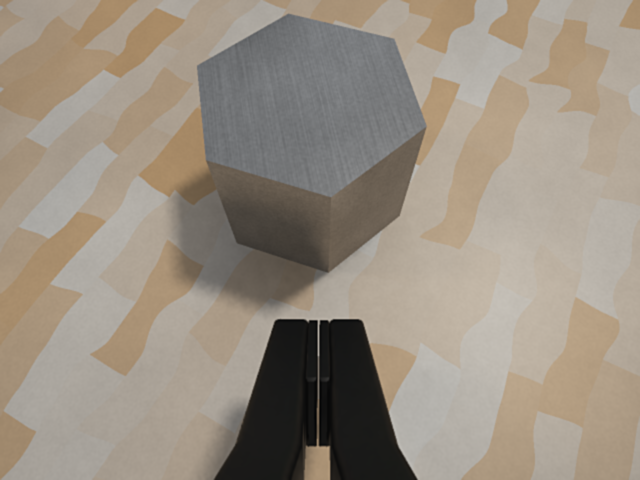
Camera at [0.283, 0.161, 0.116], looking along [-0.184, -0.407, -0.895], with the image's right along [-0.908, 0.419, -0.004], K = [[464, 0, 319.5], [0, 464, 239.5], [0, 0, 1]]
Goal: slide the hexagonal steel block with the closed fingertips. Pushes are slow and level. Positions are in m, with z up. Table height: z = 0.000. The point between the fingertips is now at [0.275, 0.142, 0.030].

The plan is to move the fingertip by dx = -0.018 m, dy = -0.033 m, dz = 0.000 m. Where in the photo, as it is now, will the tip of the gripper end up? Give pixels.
[332, 180]

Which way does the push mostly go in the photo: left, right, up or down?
up

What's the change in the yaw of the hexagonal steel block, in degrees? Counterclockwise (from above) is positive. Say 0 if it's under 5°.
8
